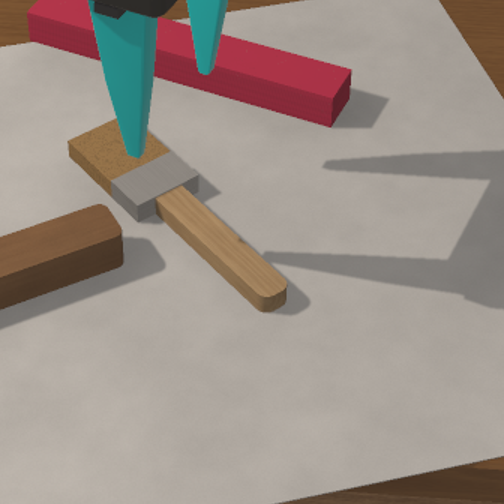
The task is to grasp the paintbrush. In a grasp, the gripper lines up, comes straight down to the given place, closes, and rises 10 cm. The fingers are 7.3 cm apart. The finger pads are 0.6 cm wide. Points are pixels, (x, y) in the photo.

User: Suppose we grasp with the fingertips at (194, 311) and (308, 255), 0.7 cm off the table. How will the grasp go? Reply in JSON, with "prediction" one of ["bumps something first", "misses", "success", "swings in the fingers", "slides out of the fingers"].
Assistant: {"prediction": "success"}
